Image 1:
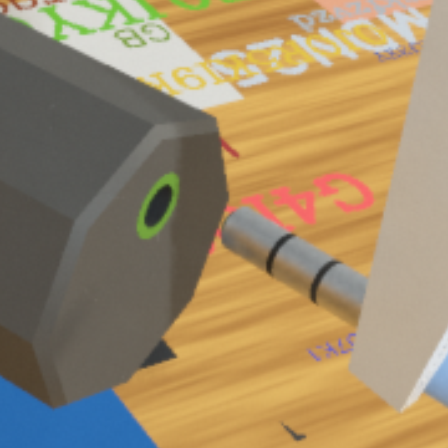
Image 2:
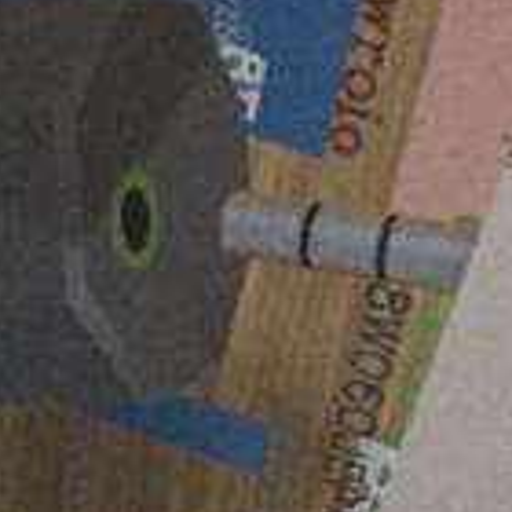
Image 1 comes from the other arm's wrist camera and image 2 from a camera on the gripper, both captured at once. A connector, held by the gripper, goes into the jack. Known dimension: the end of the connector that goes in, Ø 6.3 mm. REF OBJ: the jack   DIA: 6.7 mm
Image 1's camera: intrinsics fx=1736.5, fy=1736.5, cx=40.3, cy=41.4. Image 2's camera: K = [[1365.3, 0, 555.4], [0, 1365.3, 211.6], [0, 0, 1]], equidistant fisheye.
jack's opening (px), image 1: (158, 206)
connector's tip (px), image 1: (231, 224)
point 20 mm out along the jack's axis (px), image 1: (280, 270)
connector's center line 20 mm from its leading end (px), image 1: (347, 294)
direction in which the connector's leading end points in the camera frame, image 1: [-0.67, -0.38, 0.64]
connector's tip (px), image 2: (225, 221)
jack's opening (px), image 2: (135, 219)
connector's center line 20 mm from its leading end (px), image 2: (422, 253)
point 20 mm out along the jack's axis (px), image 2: (318, 212)
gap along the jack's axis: 11.3 mm
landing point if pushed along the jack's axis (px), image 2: (123, 225)
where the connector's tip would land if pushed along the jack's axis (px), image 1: (163, 188)
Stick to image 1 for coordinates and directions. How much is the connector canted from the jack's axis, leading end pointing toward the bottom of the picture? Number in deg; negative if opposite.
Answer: -3
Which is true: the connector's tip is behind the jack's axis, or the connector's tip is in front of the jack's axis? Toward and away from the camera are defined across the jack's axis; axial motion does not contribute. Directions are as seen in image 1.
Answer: in front
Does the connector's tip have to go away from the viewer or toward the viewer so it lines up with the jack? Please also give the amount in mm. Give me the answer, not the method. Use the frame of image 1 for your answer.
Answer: away, 1.1 mm
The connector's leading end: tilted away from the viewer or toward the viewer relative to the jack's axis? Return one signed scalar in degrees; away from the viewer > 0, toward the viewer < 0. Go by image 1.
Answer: 10
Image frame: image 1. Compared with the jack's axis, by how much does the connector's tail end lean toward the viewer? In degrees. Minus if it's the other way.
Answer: 10
